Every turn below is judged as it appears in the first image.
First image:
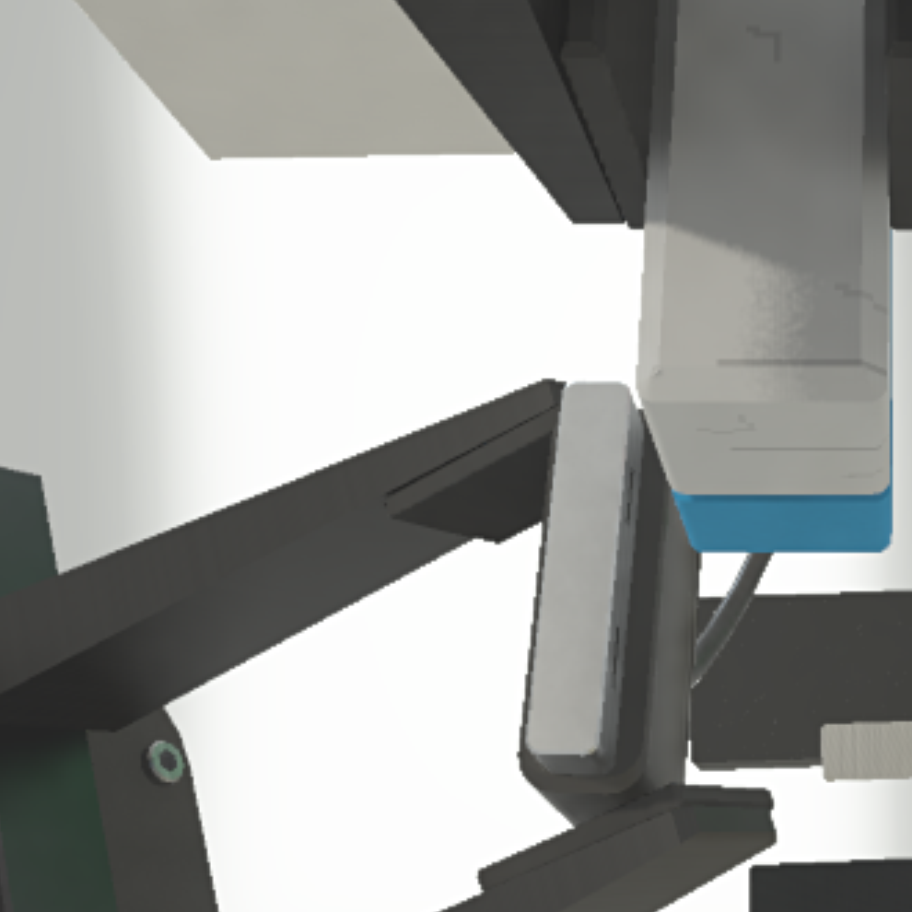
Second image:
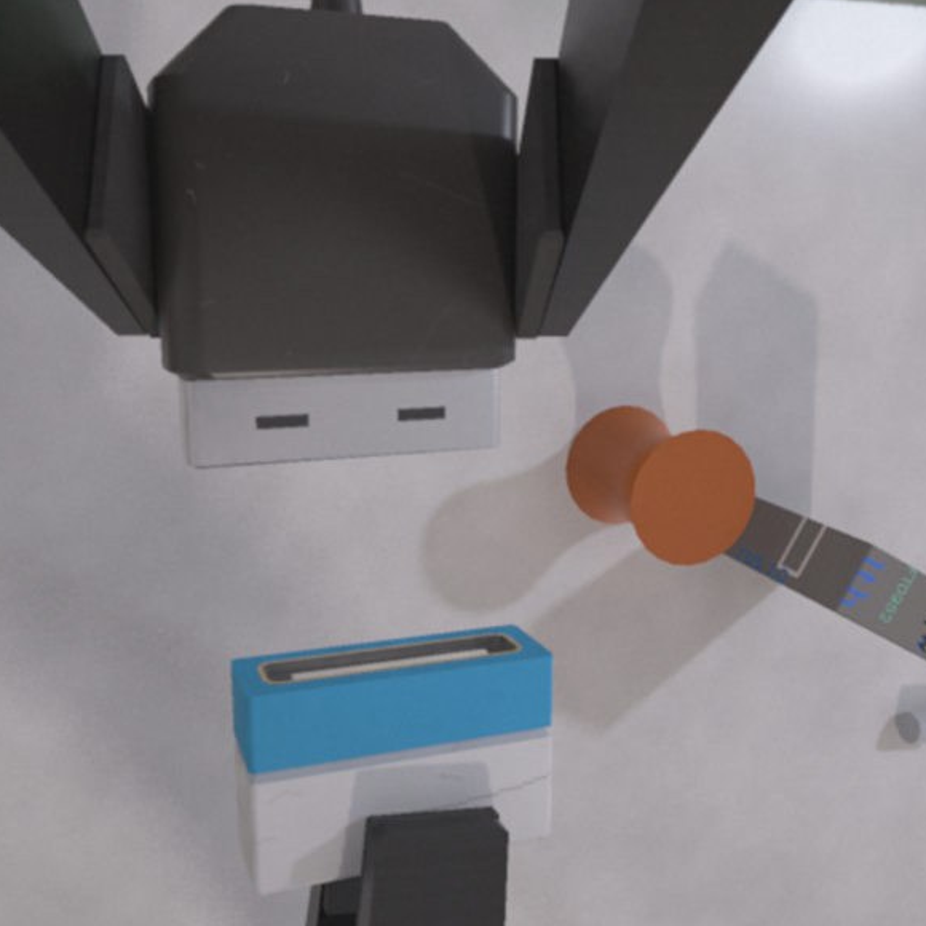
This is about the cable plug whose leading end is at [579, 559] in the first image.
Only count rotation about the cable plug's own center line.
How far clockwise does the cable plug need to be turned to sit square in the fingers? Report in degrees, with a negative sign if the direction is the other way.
-20
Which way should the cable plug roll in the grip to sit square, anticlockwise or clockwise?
Anticlockwise
